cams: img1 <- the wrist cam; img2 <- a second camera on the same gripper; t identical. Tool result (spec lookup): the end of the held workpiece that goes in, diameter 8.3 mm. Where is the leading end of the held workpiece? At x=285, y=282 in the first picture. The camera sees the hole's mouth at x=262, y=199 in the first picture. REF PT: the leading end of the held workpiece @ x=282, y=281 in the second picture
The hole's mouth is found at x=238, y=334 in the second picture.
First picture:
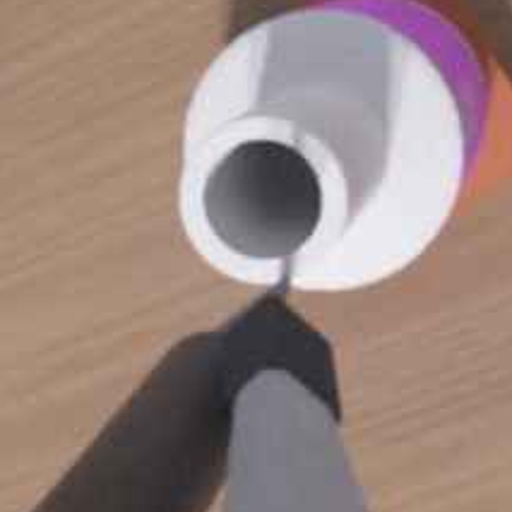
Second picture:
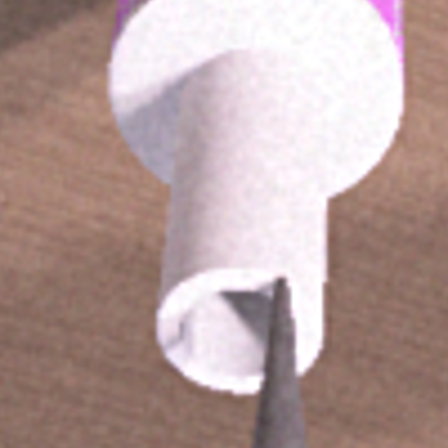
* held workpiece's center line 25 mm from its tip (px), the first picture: x=248, y=335
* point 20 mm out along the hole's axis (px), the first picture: x=229, y=226
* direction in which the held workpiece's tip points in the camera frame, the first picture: [0.19, -0.19, 0.96]
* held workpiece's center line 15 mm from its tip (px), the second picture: x=280, y=366
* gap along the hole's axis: 0 mm
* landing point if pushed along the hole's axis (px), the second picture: x=282, y=280
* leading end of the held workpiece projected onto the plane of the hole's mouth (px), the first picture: x=285, y=282

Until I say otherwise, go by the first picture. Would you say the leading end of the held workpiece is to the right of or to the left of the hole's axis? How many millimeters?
3 mm right

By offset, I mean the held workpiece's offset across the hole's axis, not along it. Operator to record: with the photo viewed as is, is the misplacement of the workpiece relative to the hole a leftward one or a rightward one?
Rightward

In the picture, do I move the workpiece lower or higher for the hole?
Move it higher in the picture.

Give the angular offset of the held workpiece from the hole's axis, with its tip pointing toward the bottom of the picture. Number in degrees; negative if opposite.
-2

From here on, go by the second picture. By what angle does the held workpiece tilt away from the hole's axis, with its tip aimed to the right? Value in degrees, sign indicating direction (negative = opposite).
-1
